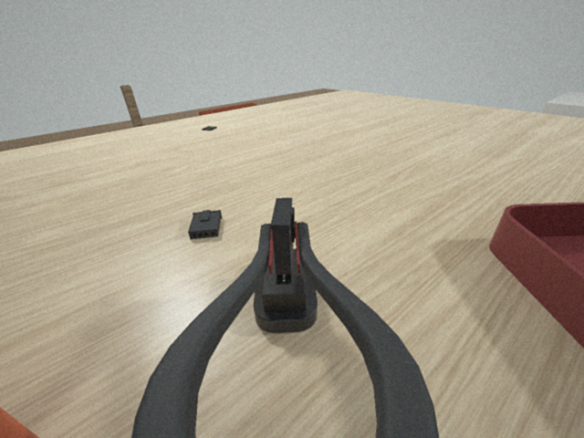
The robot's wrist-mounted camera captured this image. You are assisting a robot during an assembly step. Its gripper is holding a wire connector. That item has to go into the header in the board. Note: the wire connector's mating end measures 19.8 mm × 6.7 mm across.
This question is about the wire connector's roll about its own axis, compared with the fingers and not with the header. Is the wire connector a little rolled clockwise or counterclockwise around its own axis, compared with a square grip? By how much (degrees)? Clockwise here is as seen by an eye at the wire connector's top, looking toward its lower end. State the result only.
Clockwise, 4°
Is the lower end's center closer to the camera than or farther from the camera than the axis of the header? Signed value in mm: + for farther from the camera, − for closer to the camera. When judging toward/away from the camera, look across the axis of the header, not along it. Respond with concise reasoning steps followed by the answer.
Lower end at x=285, y=259, header at x=283, y=269
Gap along the axis ≈ 11.1 mm
Pushed straight in, it lands at x=286, y=277
Its miss has a component of 8.4 px closer to the camera
Scale that way ≈ 1.44 px/mm
Offset = 8.4 / 1.44 = 5.8 mm
So: -5.8
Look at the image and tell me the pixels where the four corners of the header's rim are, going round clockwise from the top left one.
x=276, y=256, x=290, y=255, x=291, y=283, x=276, y=284
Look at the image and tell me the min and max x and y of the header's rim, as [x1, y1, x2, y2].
[276, 255, 291, 284]
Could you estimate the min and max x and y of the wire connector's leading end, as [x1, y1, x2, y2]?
[275, 246, 293, 275]
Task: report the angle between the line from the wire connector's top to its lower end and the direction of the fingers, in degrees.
90°
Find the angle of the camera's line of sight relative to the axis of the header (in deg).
47°
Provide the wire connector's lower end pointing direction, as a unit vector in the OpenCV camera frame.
[0.03, 0.84, 0.54]
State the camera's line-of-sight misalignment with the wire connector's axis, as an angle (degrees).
49°
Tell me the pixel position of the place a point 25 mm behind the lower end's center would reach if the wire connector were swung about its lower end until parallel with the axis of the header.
x=282, y=213
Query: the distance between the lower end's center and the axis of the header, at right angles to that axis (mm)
5.9 mm
